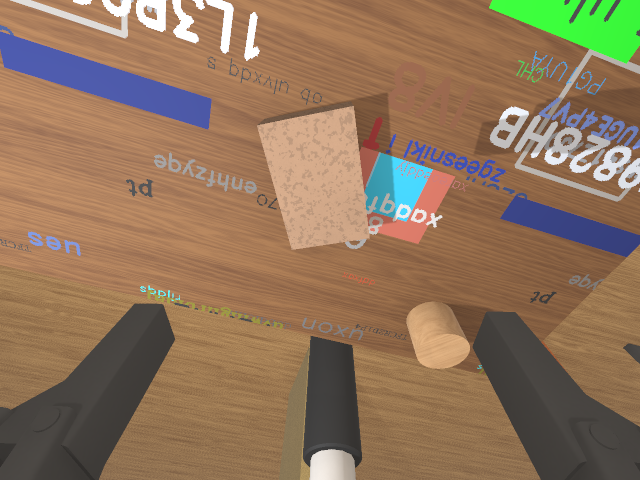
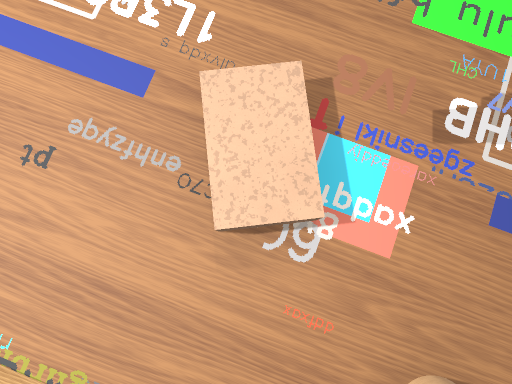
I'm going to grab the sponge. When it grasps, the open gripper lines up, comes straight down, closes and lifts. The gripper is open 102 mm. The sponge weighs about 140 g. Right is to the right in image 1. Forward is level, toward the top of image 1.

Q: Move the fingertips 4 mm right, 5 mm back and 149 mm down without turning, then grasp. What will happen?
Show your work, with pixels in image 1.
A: Open fingertips: (264, 183) and (397, 186)
Their height above the table: 17 mm
Way in: clear.
The fingers overlap it by 11 mm from their tips.
Width at the pads: 68 mm
Once gripped, the pads press on it about 10° from head-on.
Weight: about 140 g
Center of mass: (319, 180), 2 mm horizontally from the middle of where it's gripped
The pads can hold that.
Answer: It's held firmly, and lifts cleanly.

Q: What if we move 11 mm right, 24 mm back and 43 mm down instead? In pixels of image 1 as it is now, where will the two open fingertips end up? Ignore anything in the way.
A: (242, 291) and (448, 296)

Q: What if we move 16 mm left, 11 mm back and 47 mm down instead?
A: (186, 267) and (396, 271)

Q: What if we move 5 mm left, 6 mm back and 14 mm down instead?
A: (178, 306) and (445, 312)

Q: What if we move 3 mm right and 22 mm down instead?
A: (202, 282) and (462, 287)

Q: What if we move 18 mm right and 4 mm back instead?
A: (226, 332) and (531, 340)

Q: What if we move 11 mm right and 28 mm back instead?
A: (218, 376) and (488, 383)

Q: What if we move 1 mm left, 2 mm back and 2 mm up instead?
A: (163, 332) and (476, 340)
